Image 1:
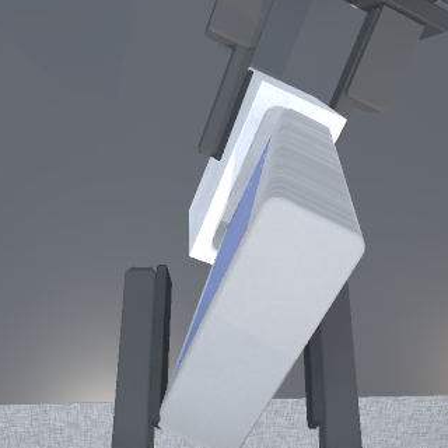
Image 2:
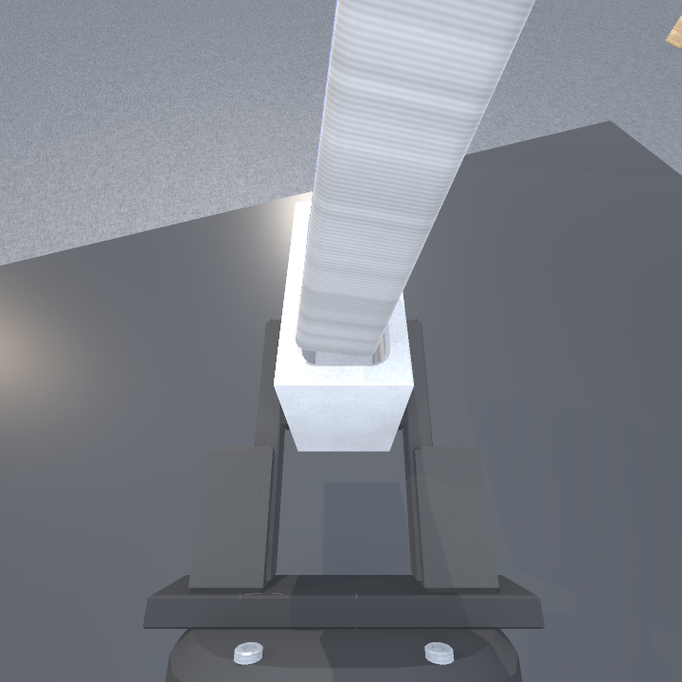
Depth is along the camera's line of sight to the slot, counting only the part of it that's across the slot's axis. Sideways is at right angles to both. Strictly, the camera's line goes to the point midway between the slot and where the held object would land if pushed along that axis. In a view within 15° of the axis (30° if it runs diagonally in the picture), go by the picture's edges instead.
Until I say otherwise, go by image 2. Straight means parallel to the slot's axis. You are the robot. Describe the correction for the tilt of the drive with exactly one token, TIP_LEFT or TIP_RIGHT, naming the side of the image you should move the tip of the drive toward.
TIP_RIGHT
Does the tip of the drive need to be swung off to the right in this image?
Yes.
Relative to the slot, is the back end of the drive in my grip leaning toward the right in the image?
Yes
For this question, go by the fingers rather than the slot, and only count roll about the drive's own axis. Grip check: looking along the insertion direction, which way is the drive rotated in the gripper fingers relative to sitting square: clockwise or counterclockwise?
Clockwise
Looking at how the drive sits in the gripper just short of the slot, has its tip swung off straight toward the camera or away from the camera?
Its tip has swung 3° toward the camera.
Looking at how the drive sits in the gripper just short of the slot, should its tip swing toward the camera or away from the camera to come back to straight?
Its tip should swing 3° away from the camera.
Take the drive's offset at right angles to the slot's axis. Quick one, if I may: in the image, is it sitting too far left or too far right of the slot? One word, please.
left
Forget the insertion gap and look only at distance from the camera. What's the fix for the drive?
Move it away from the camera.
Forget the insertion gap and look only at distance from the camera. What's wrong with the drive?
Too close to the camera.
